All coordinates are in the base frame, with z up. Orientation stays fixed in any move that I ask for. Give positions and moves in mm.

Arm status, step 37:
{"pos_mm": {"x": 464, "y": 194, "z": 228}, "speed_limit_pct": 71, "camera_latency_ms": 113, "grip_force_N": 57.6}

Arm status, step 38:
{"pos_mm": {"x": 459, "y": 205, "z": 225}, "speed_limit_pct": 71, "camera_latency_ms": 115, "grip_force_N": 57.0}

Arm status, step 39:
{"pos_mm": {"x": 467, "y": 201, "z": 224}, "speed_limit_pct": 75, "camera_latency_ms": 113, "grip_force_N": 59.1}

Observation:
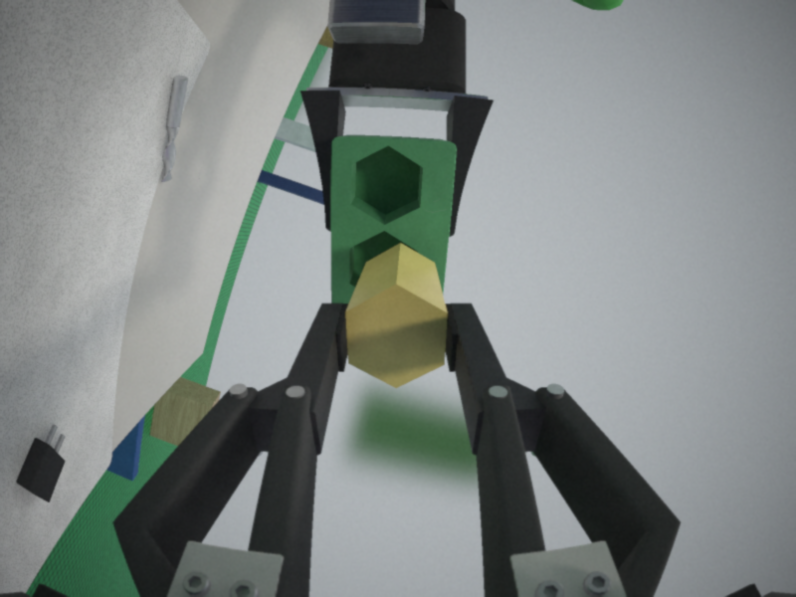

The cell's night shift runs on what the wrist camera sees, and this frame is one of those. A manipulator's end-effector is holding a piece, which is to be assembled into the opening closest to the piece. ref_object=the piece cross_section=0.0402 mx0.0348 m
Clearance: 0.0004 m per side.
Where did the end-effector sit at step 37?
{"x": 464, "y": 194, "z": 228}

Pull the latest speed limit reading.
75%
